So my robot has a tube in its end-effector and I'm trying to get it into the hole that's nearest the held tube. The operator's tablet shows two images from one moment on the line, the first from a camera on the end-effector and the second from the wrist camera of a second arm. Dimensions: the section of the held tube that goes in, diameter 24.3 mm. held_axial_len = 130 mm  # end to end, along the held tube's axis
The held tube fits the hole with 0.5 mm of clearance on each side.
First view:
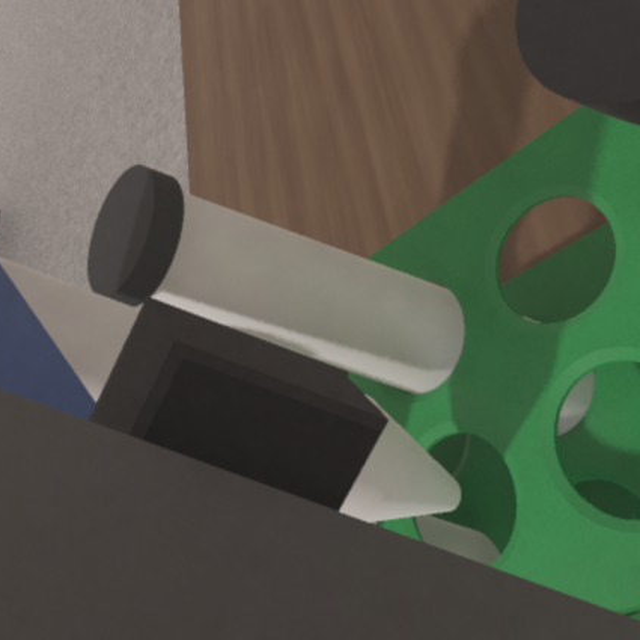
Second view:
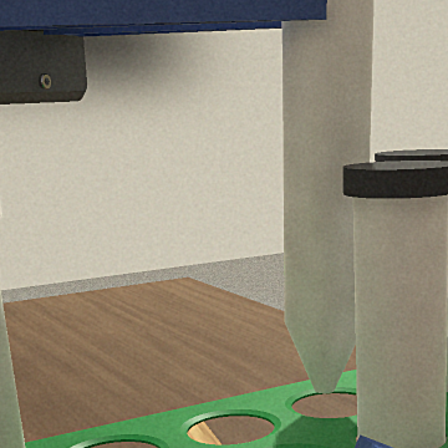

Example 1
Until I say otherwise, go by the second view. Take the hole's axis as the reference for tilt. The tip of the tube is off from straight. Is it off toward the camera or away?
away
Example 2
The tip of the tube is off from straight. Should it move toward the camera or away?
toward
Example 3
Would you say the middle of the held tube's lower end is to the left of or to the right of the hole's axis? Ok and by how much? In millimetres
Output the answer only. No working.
2.3 mm left
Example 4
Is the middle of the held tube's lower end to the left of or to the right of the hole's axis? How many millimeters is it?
2.3 mm left
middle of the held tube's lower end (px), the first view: (448, 494)
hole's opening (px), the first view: (456, 498)
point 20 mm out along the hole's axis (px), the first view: (366, 468)
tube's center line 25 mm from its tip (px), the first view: (330, 450)
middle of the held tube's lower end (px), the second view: (324, 390)
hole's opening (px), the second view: (332, 401)
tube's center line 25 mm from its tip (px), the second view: (325, 311)
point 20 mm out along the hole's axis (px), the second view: (330, 339)
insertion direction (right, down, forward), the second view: [0.03, 0.94, 0.33]
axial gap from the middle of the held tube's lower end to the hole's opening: 4.0 mm
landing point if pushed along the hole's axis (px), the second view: (324, 402)
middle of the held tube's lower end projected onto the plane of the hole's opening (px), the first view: (466, 500)
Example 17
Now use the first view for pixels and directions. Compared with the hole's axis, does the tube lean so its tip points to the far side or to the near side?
near side
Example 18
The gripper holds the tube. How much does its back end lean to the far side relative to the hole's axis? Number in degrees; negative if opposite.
2
